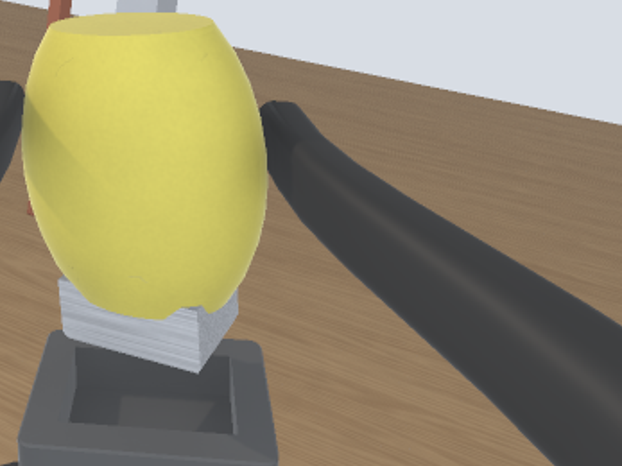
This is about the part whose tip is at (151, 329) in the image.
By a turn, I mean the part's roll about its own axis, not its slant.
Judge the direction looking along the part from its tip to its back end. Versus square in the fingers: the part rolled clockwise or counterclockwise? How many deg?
29.2 deg counterclockwise
